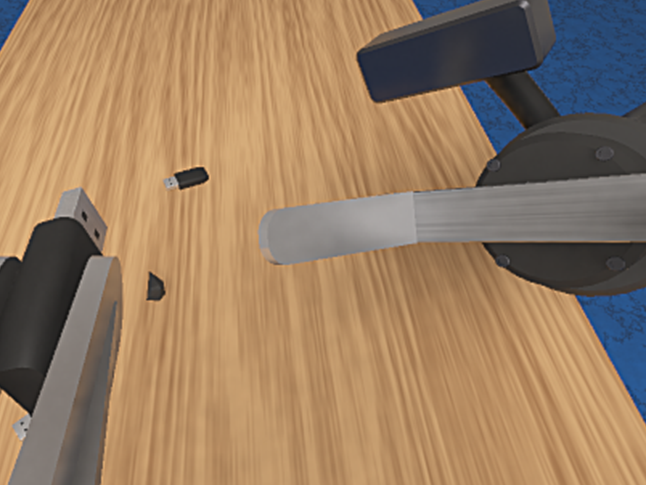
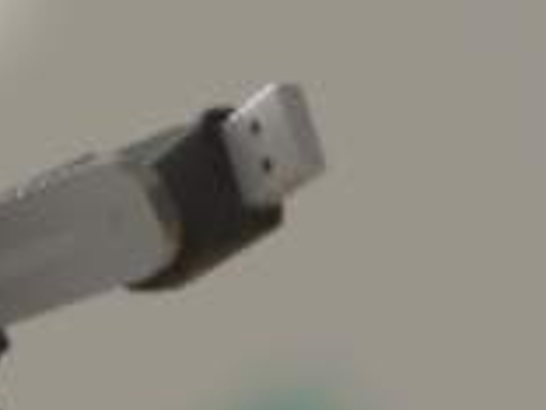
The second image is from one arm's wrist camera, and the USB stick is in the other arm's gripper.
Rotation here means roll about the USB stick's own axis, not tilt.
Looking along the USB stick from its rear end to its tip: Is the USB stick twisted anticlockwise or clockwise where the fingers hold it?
anticlockwise
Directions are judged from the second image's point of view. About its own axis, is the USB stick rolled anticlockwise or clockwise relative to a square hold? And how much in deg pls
clockwise, 20°
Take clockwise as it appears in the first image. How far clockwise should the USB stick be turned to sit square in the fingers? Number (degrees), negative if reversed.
20
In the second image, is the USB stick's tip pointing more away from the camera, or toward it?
toward
